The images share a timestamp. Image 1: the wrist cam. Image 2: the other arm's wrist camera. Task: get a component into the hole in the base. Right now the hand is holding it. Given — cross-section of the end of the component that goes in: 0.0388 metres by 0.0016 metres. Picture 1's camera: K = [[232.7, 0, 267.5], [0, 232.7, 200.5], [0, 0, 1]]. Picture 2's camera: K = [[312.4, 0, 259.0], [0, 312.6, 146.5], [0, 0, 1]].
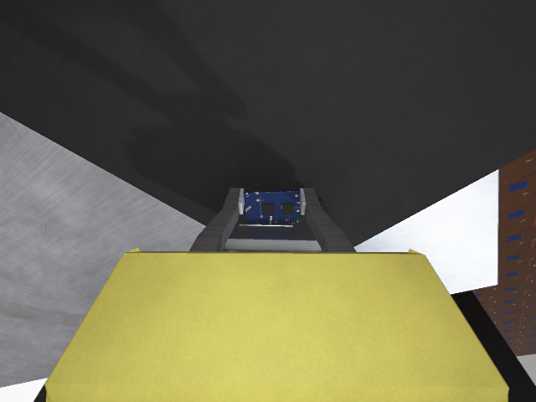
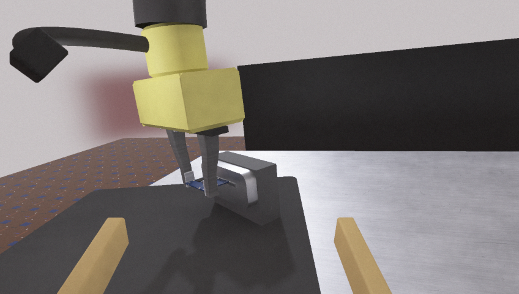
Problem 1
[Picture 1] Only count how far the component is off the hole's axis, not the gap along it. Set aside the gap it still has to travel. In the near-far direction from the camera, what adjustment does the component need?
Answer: Move it farther from the camera.
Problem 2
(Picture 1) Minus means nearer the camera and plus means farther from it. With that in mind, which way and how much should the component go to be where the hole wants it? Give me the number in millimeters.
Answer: +3.8 mm
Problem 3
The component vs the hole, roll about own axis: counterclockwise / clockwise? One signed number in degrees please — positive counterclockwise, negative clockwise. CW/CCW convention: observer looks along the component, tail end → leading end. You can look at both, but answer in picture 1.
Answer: +2
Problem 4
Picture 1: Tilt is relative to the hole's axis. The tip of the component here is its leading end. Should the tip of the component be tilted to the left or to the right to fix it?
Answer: The tip should be tilted to the left.
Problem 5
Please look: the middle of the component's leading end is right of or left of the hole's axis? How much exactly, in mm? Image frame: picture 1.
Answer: right, 5.2 mm
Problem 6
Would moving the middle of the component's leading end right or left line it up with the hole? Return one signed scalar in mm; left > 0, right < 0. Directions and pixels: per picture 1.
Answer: +5.2
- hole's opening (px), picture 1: (266,223)
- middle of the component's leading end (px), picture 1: (272,223)
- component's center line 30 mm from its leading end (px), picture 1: (271,192)
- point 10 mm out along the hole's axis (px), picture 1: (266,213)
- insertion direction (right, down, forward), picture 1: [0.00, 0.76, 0.65]
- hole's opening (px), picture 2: (224,181)
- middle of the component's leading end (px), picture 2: (218,178)
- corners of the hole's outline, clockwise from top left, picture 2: (215,176), (234,184), (234,187), (215,179)
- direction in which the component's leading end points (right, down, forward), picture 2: [0.75, -0.23, 0.63]
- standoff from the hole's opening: 3.7 mm
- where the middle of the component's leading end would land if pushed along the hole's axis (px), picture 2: (221,177)
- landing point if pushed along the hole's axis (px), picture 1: (272,226)
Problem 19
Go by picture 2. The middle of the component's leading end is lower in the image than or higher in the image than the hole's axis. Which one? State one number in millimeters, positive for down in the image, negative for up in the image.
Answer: -5.4
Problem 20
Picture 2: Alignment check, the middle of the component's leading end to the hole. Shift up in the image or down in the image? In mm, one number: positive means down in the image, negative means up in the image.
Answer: +5.4
